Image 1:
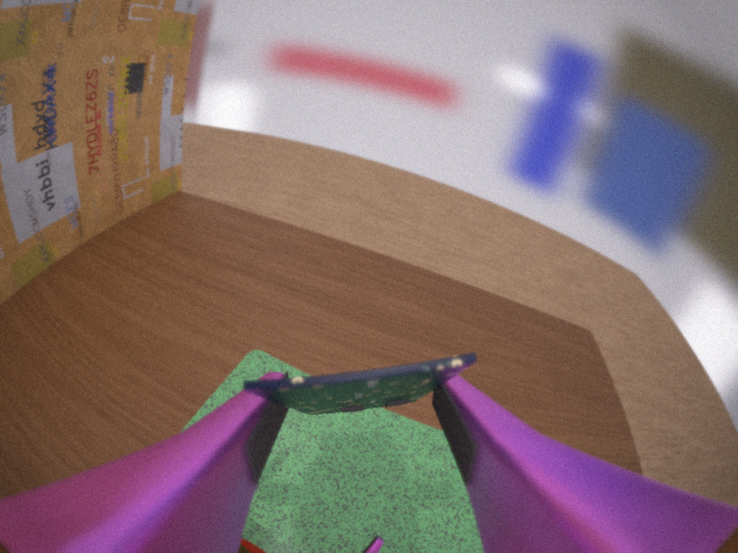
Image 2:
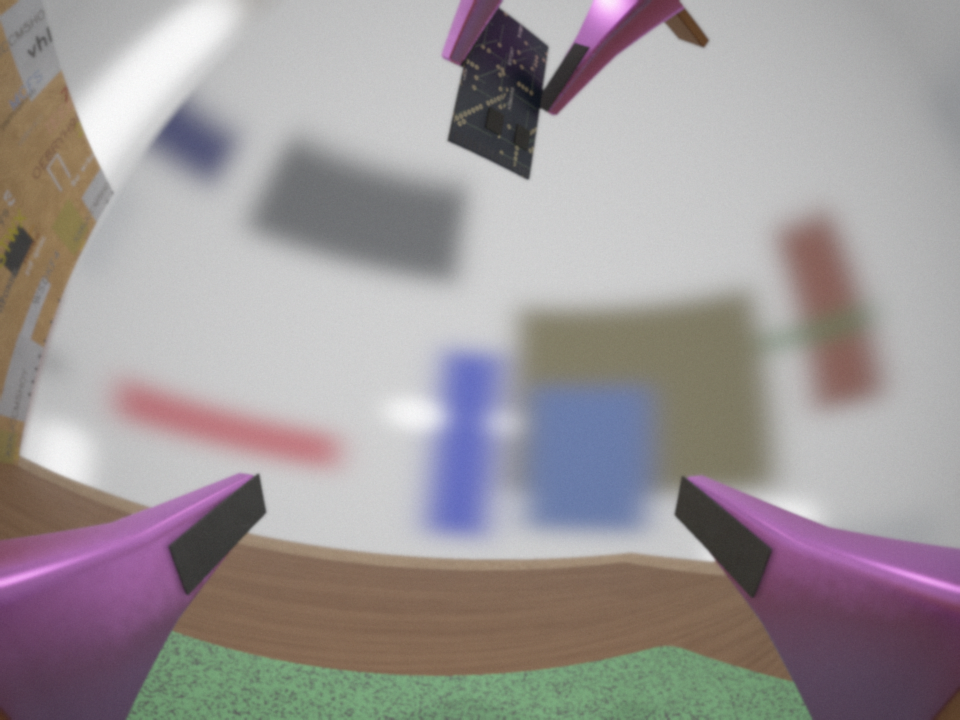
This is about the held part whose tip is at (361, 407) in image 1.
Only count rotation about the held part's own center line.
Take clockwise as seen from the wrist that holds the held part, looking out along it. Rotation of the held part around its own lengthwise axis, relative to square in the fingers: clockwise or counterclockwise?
counterclockwise

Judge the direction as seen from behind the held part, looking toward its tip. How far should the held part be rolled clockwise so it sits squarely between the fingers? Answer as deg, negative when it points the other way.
8

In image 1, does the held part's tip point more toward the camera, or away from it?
away

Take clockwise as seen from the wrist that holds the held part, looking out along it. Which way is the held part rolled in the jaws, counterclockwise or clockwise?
counterclockwise

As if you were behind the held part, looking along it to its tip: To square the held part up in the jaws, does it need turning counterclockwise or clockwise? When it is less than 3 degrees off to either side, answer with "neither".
clockwise
